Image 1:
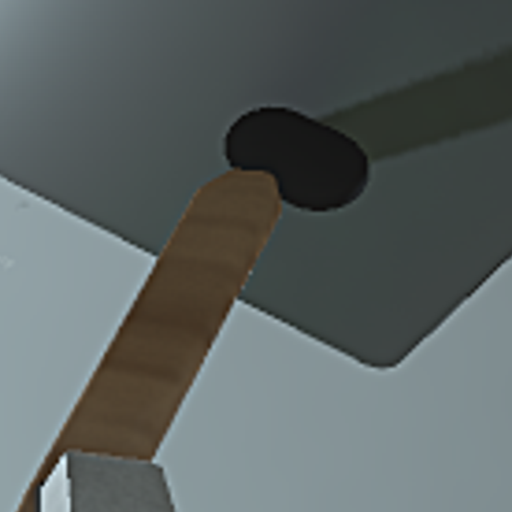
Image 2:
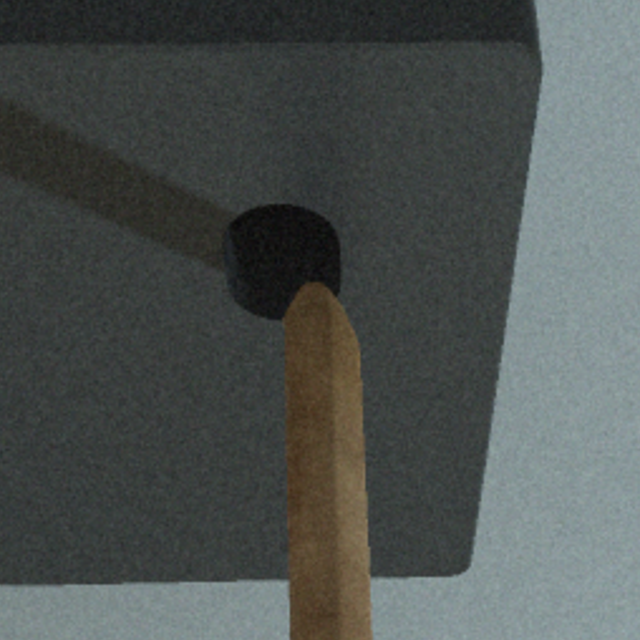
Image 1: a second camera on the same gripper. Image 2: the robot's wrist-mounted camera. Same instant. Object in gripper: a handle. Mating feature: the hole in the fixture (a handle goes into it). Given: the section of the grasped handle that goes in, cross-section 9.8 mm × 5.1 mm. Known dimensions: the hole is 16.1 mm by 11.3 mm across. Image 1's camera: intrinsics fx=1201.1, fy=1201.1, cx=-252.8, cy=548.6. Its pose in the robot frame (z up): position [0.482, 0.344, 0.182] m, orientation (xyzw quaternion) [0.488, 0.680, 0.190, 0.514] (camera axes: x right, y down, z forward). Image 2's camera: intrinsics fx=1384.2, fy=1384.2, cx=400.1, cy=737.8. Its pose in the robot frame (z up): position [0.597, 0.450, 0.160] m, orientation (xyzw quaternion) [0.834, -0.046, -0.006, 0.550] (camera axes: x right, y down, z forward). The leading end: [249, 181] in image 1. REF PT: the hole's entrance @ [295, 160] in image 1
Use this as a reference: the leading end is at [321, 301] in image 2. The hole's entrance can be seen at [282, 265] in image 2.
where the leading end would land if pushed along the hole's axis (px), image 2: [321, 286]
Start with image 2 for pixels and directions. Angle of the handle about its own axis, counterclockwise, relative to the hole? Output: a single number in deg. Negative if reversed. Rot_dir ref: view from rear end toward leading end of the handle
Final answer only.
+27.8
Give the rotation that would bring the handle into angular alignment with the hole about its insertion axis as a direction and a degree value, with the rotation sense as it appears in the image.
clockwise 27.8 deg
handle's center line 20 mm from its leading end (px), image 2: [326, 470]
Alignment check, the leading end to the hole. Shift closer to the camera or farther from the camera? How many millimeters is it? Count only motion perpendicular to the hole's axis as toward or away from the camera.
3 mm closer
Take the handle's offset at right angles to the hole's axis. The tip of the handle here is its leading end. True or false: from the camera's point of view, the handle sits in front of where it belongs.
False
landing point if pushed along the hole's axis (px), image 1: [254, 171]
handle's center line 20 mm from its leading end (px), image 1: [184, 300]
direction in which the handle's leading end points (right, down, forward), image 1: [0.51, -0.76, 0.39]
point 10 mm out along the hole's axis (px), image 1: [264, 218]
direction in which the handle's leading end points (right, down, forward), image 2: [-0.05, -0.92, 0.40]
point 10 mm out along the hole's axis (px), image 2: [283, 347]
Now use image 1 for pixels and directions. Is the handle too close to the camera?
No.
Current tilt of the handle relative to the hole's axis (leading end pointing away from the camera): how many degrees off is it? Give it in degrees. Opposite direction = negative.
-0.4
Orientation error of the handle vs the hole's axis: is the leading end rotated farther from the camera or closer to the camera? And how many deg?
0.4° closer
